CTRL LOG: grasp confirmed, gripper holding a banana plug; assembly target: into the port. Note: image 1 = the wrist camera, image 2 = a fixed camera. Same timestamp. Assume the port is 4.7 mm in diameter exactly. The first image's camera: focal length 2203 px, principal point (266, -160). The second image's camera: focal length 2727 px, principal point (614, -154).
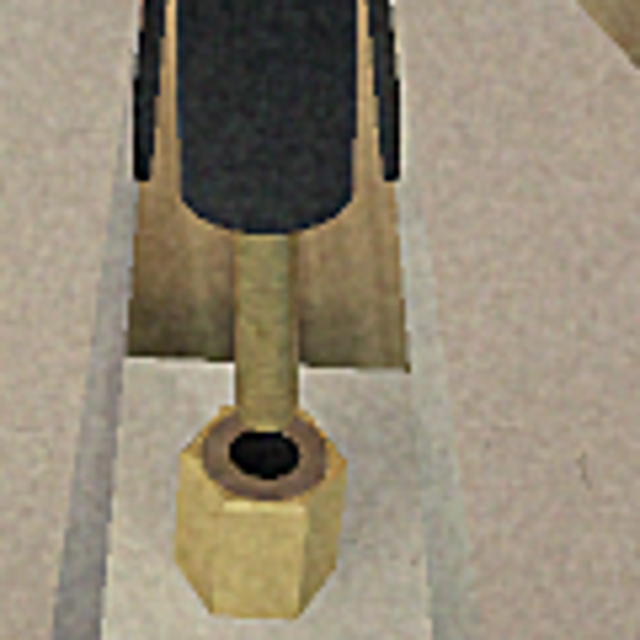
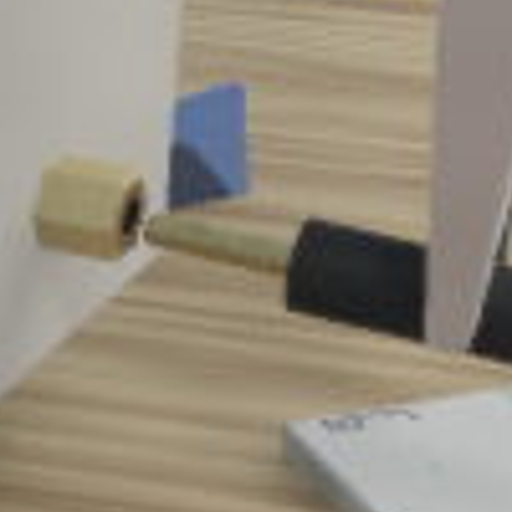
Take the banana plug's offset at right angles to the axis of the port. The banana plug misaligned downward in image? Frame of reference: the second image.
Yes
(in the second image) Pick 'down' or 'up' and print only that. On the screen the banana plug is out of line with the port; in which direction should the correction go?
up
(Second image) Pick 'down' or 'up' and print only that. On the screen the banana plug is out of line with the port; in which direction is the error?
down
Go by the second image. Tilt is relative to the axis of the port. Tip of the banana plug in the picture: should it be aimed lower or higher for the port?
lower
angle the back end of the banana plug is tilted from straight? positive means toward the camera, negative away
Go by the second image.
-5°
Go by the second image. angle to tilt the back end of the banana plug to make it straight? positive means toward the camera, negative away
+5°
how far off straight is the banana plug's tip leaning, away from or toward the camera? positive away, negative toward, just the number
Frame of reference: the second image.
-5°
